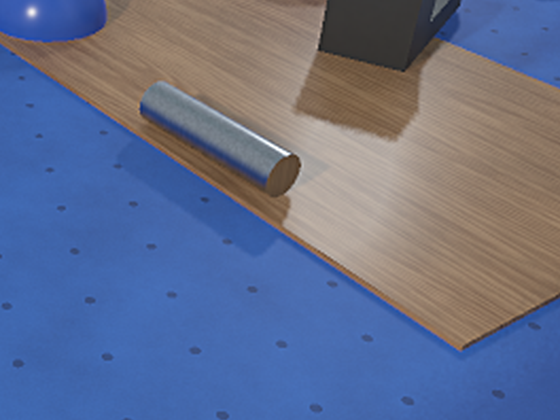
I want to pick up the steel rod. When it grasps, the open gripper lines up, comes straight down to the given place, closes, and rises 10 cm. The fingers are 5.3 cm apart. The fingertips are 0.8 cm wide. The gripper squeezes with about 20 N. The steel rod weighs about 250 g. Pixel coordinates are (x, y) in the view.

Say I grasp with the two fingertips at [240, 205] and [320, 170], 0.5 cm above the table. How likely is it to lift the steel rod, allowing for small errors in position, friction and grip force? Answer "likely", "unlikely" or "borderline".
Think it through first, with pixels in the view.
Way in: clear.
The fingers overlap it by 1.7 cm from their tips.
Width at the pads: 2.1 cm
Once gripped, the pads press on it head-on.
Weight: about 250 g
Center of mass: [215, 136], 4.3 cm horizontally from the middle of where it's gripped
The pads can hold that.
Answer: likely
